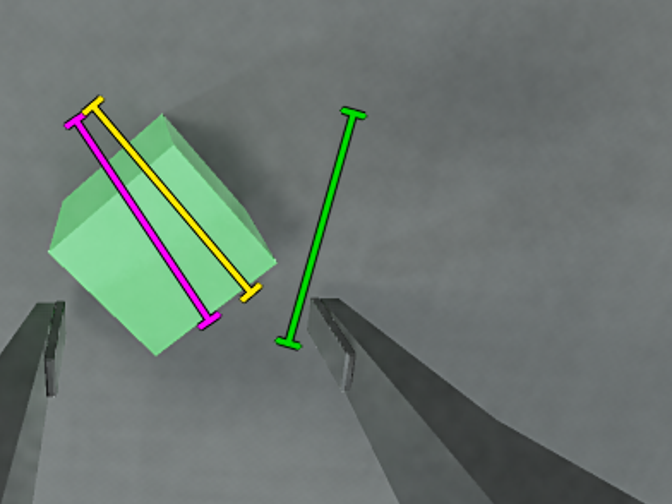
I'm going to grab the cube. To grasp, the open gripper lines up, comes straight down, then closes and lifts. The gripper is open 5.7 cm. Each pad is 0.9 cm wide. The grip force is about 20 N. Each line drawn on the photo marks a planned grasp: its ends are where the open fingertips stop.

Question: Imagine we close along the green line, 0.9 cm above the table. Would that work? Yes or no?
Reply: No
